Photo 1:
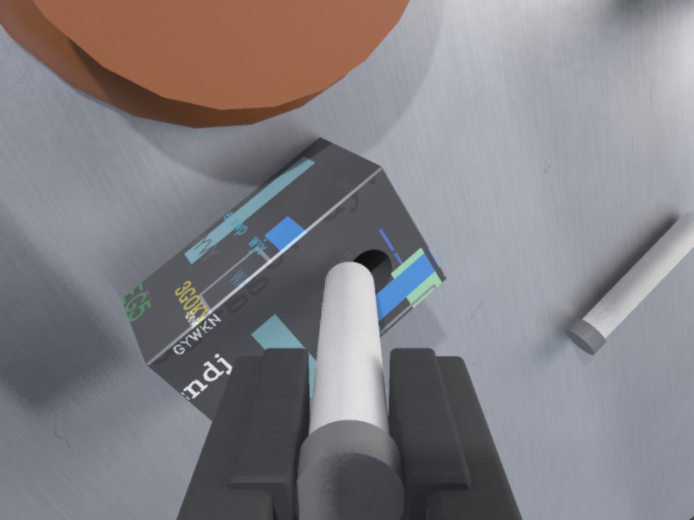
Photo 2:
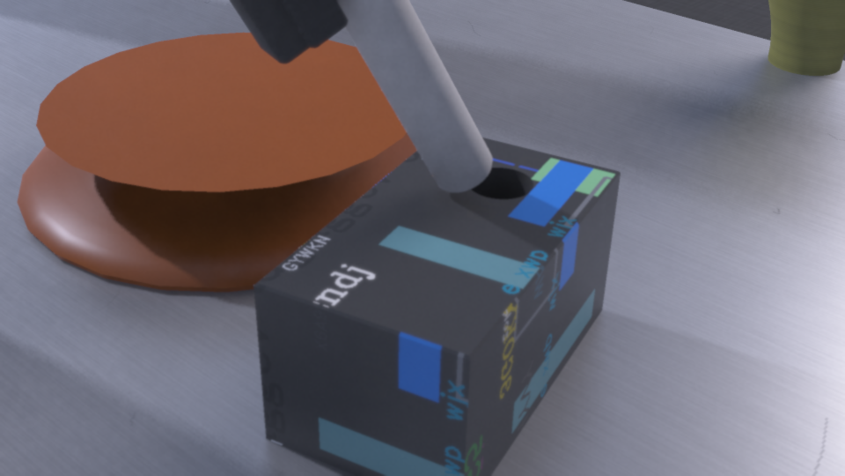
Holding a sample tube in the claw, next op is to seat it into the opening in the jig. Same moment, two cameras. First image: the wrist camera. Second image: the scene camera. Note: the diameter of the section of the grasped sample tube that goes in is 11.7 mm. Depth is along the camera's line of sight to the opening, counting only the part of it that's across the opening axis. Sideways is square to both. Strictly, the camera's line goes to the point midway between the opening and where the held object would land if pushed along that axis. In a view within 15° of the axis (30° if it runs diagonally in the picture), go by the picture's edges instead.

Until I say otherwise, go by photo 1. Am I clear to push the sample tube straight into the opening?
Not yet. Swing the sample tube's tail end 15.5° up in the image and 23.5° farther from the camera, pivoting on its tip. Shift the sample tube 5 mm up in the image and 6 mm farther from the camera. Then guide it straight in.
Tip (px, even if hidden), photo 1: (349, 283)
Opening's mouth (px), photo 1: (369, 273)
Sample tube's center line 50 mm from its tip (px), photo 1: (349, 398)
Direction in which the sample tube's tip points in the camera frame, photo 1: [0.00, -0.33, 0.94]
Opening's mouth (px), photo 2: (500, 183)
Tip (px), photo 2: (466, 173)
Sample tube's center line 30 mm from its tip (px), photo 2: (396, 48)
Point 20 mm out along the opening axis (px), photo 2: (506, 87)
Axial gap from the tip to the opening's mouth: 4 mm
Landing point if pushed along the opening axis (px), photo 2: (465, 190)
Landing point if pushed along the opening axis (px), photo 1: (342, 277)
